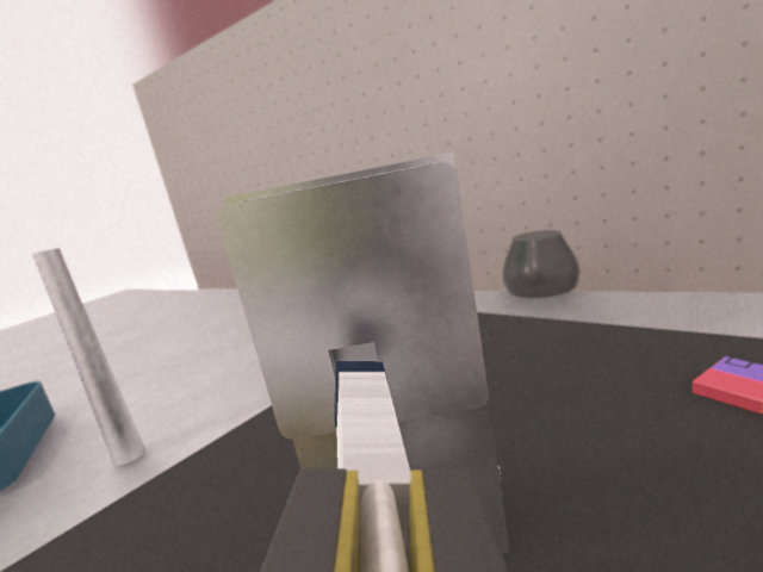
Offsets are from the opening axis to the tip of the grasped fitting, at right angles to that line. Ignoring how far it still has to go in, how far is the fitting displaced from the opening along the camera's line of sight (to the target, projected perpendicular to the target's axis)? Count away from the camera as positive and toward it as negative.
-2.9 mm

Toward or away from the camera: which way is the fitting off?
Toward the camera

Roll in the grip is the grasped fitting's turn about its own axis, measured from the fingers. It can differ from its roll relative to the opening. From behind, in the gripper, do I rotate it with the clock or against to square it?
against

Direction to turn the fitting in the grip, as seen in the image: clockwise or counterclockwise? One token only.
counterclockwise

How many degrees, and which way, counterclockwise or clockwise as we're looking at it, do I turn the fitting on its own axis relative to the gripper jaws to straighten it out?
4 degrees counterclockwise

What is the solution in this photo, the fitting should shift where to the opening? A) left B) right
A

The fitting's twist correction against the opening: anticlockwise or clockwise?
The twist correction is anticlockwise.

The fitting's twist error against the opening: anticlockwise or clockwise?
The twist error is clockwise.

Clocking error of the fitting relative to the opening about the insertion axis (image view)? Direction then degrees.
CW 15 deg

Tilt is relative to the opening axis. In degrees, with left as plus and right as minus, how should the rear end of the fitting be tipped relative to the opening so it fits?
+7°
